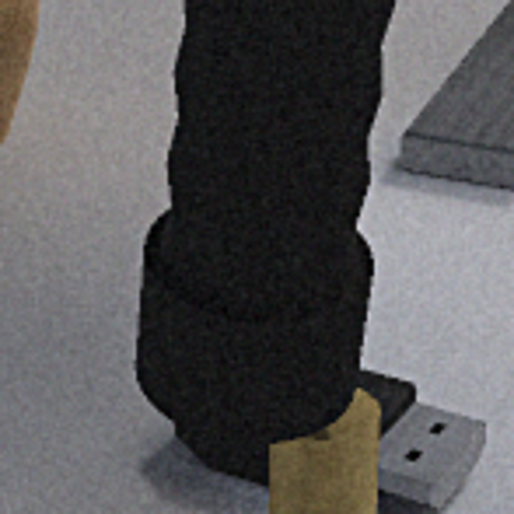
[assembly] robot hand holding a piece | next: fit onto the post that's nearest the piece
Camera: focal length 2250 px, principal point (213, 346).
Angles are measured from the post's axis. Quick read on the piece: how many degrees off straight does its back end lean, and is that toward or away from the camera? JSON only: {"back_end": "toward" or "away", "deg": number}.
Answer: {"back_end": "toward", "deg": 7}
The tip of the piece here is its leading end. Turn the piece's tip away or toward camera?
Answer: toward
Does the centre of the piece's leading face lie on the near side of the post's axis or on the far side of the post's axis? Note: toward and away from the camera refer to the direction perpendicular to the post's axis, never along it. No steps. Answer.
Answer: Near side
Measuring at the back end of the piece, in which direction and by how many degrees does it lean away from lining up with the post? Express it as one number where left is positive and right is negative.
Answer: -5°
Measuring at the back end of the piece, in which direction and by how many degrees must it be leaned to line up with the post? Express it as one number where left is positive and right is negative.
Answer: +5°
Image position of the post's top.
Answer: (324, 410)
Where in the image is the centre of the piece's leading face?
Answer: (245, 375)
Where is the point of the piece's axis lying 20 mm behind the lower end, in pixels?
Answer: (270, 153)
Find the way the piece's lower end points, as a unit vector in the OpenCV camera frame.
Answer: [-0.08, 0.79, 0.61]
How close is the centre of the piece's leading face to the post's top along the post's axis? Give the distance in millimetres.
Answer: 4 mm
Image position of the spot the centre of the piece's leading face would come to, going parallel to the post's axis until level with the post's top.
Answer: (245, 417)
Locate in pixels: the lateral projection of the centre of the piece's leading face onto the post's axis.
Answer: (325, 368)
